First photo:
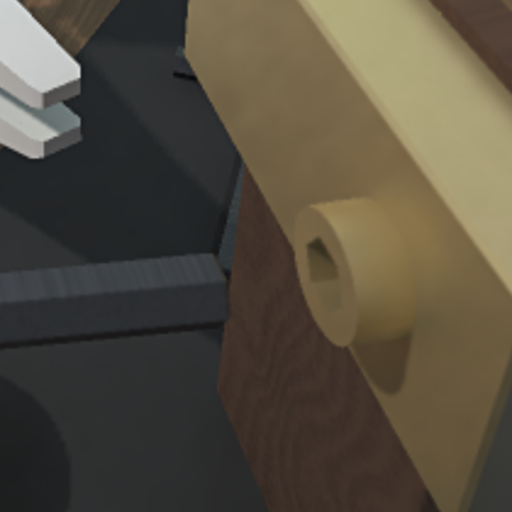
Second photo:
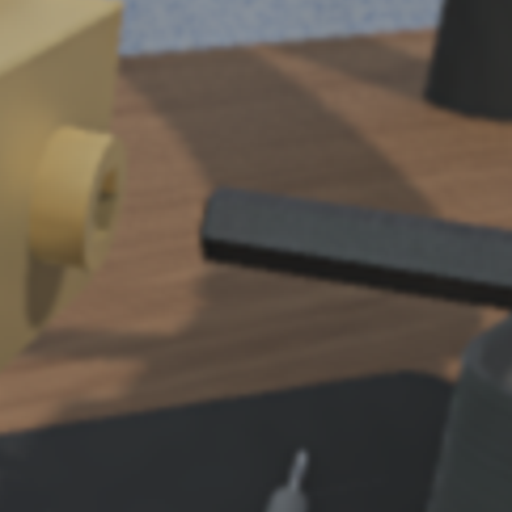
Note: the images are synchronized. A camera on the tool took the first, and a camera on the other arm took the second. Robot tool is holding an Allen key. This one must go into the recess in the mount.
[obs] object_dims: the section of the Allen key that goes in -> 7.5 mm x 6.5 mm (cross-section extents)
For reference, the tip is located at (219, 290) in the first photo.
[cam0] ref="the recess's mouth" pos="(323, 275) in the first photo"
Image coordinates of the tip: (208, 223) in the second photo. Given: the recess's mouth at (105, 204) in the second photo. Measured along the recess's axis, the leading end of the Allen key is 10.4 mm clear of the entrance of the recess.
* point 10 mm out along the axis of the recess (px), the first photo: (223, 290)
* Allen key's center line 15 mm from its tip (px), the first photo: (68, 304)
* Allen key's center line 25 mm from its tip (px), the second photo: (473, 264)
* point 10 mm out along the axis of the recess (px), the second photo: (204, 222)
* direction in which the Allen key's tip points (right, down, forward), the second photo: [-0.91, -0.20, 0.37]
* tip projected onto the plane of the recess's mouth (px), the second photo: (105, 204)
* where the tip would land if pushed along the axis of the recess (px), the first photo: (323, 274)
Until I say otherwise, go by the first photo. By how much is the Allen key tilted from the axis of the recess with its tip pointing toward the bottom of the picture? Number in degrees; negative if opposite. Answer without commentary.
+3
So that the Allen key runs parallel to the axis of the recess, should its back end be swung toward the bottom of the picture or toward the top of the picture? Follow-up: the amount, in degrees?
down, 3 degrees
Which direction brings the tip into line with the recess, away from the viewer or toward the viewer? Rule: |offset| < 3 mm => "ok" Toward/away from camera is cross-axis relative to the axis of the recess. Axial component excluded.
ok
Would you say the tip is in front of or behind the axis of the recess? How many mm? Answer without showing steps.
0 mm
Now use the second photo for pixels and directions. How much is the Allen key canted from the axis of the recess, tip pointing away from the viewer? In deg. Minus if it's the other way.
+2
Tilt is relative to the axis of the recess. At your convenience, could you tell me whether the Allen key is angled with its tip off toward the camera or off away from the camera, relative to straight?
Away
